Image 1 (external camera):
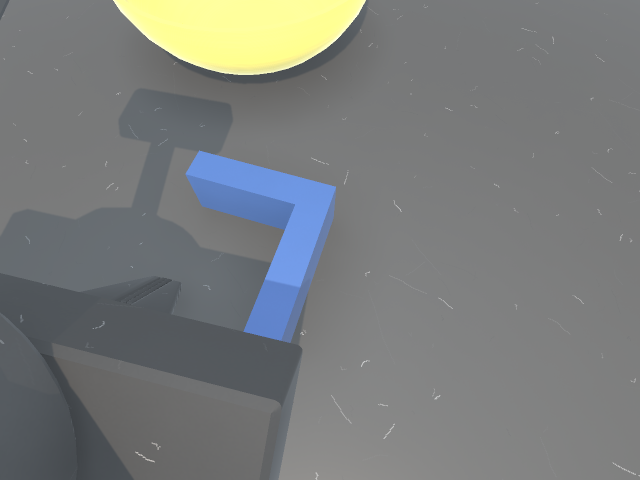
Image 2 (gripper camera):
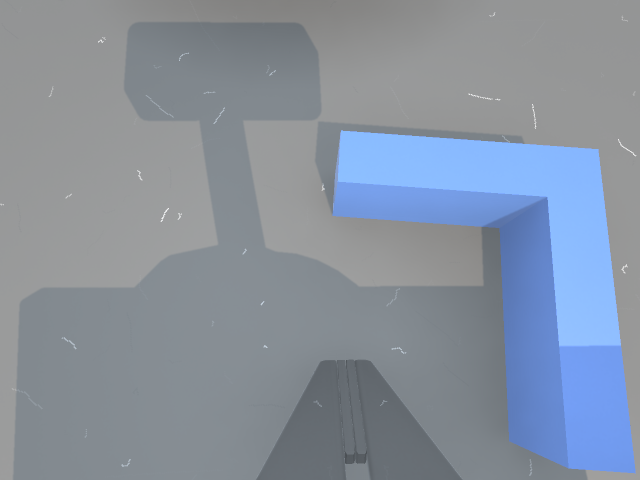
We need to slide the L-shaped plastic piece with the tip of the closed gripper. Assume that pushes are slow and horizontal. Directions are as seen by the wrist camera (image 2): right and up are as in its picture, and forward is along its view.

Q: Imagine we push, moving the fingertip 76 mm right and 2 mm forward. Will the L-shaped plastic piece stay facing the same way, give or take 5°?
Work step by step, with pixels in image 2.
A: The push goes from (345, 364) to (596, 362).
In image 2, it goes mostly right.
The center of mass is at (499, 250). Projected to the push's height, it's at (487, 256).
The push's line passes below the center of mass.
Pushing right, below the center of mass, turns it counterclockwise.
Answer: No.

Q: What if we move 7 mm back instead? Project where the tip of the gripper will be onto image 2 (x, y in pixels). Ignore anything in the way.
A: (346, 371)

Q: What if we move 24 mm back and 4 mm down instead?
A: (351, 411)

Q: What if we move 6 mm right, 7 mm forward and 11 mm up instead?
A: (362, 321)

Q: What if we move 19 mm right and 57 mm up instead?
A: (409, 172)

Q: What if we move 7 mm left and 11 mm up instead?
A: (323, 326)

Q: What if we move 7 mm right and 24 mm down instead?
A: (368, 446)
